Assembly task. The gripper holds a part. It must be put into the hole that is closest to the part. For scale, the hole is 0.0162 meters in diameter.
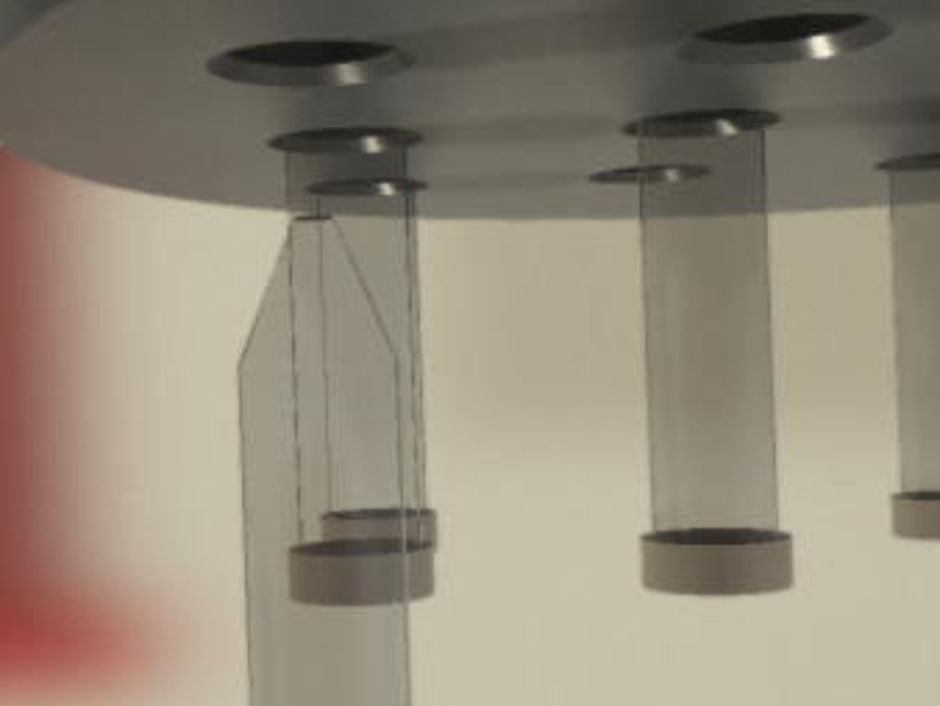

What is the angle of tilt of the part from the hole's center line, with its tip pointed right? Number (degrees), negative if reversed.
0
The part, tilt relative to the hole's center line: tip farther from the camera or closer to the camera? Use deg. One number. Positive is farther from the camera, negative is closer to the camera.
2
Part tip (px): (313, 218)
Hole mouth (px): (310, 65)
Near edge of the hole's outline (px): (309, 44)
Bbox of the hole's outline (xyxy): [223, 44, 397, 83]
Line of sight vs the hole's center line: 77°
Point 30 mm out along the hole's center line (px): (322, 387)
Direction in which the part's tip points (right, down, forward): [-0.04, -1.00, 0.03]
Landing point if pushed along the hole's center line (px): (307, 65)
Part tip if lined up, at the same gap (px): (316, 218)
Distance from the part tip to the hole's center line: 0.3 mm
